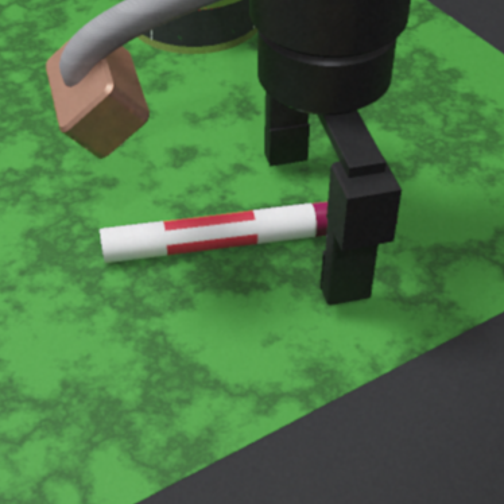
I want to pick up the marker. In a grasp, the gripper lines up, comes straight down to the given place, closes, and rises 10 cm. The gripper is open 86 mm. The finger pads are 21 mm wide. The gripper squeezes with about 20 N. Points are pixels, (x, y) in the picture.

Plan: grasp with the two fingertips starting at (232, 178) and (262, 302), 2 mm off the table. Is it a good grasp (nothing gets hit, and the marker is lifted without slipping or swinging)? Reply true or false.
true
